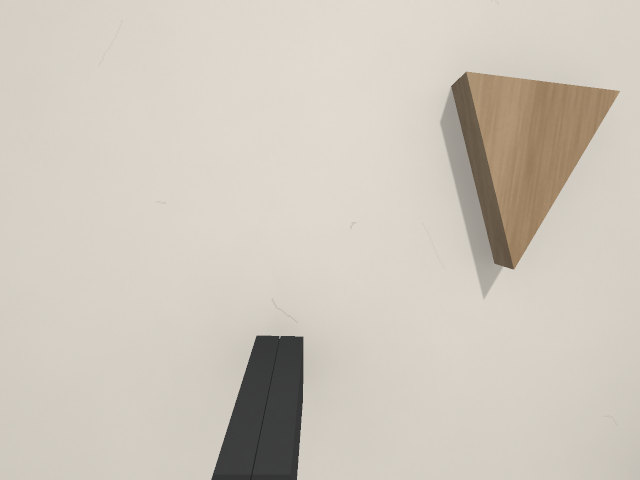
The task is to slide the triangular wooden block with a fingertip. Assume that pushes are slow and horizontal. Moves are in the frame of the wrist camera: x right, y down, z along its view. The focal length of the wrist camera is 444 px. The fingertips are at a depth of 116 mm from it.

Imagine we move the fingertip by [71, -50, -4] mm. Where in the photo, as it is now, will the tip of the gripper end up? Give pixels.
[560, 170]

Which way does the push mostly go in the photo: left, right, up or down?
right

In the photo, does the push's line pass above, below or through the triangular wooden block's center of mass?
Below it

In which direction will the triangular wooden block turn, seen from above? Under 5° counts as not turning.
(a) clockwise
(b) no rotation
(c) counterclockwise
c

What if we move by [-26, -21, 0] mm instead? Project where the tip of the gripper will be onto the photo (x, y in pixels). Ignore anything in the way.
[179, 286]
